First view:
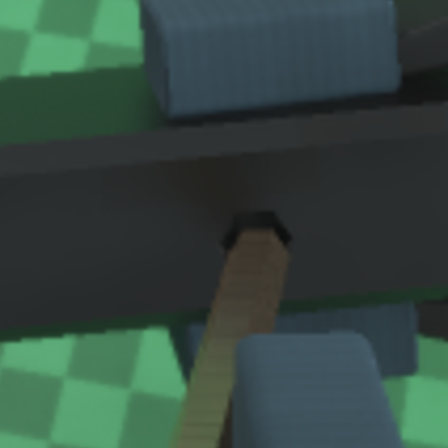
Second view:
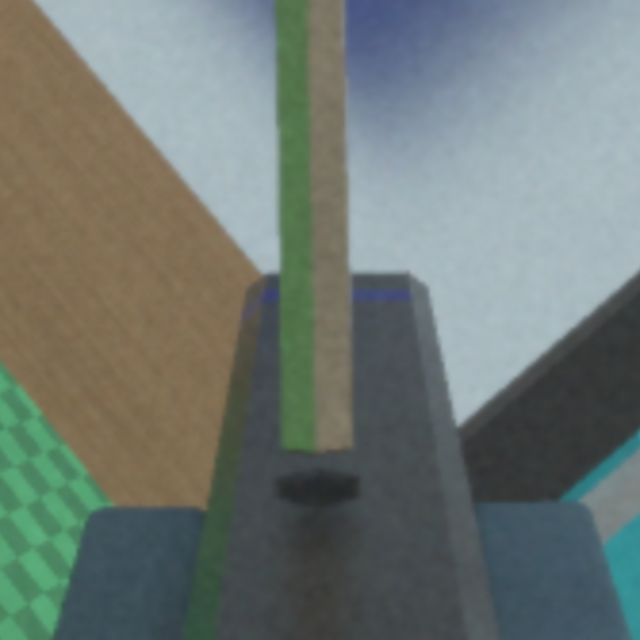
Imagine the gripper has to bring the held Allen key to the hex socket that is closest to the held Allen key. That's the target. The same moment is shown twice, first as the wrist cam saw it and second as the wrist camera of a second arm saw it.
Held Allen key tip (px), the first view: [259, 253]
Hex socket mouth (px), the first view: [256, 244]
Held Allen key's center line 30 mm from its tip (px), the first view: [221, 394]
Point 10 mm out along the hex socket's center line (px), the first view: [267, 282]
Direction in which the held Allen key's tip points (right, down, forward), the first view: [0.16, -0.17, 0.97]
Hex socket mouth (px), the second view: [317, 487]
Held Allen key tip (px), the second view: [318, 449]
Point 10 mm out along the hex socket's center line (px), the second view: [315, 356]
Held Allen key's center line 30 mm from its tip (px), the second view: [310, 41]
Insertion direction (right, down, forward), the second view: [0.01, 0.99, 0.13]
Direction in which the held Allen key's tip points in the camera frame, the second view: [0.02, 1.00, -0.07]
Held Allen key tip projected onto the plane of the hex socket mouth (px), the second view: [318, 487]
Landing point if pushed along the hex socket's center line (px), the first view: [256, 243]

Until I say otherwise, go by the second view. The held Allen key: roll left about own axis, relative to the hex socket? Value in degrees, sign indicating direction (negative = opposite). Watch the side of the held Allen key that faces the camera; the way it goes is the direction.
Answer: 2.3

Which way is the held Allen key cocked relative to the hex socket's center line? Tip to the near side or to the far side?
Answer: Near side

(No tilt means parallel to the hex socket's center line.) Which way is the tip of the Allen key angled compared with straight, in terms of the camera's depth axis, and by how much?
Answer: Toward the camera, 11.5°

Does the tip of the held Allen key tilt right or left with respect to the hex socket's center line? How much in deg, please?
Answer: Right, 0.4 degrees
